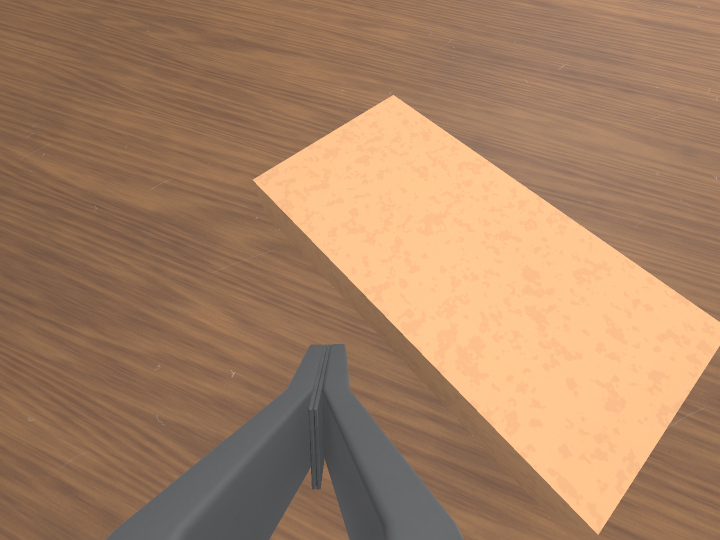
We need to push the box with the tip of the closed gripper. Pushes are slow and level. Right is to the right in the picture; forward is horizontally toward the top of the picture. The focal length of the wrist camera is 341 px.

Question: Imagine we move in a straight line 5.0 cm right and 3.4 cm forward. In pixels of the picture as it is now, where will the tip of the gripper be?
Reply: (464, 280)

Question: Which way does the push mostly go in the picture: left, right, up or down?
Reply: right

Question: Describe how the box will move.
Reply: It slides, and turns counterclockwise by about 10° (seen from above).

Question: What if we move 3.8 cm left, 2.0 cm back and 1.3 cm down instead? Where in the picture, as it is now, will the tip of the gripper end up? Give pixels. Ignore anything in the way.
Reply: (216, 440)

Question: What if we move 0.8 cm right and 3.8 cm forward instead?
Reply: (352, 272)

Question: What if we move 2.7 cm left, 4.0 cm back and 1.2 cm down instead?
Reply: (239, 511)

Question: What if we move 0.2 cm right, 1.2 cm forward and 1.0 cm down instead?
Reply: (335, 345)

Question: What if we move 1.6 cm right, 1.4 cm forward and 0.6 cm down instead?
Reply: (373, 336)

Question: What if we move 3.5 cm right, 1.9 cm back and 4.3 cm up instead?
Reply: (482, 428)
